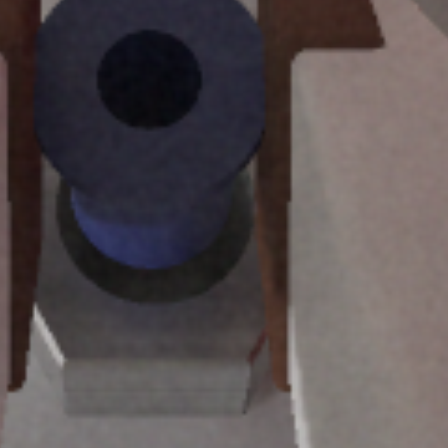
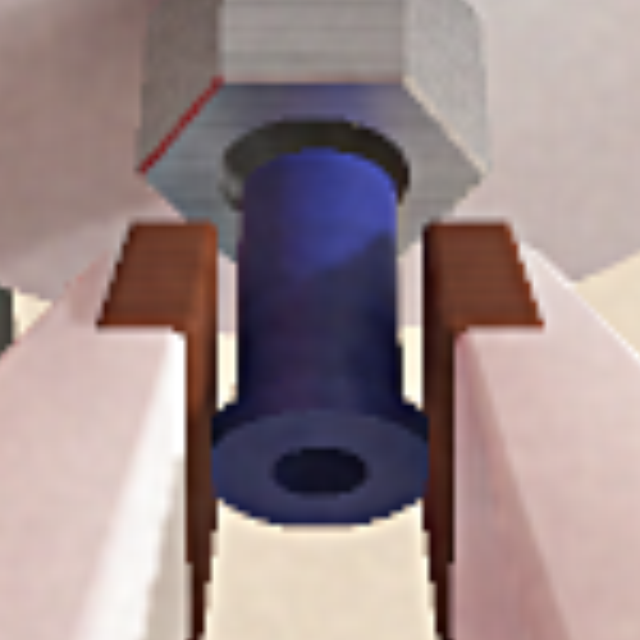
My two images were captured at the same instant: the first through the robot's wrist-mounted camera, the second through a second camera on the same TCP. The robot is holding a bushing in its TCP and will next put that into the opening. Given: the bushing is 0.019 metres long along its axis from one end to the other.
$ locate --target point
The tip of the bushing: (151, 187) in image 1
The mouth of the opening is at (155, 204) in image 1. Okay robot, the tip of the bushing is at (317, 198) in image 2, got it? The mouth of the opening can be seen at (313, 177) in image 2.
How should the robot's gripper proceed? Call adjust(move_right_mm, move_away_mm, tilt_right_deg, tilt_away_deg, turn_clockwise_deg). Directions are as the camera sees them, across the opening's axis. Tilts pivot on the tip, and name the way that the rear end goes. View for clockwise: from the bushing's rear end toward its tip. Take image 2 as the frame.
adjust(-0.2, -0.7, 0, 0, 0)
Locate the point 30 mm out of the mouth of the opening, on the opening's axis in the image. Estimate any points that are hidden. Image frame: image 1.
(157, 15)
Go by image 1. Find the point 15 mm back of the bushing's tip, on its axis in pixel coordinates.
(149, 102)
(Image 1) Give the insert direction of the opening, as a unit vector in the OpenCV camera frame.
[0.00, 0.50, 0.87]
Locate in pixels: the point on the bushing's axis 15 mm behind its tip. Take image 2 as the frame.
(319, 414)
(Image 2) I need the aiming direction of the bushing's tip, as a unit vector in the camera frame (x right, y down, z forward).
[-0.01, -0.74, 0.67]
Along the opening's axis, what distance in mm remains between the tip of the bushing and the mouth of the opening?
1.1 mm
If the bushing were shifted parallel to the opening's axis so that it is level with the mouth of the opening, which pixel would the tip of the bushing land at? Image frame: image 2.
(317, 184)
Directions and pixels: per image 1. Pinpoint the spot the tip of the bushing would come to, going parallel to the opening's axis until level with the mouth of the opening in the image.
(151, 193)
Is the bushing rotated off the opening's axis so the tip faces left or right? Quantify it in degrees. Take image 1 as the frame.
0 deg
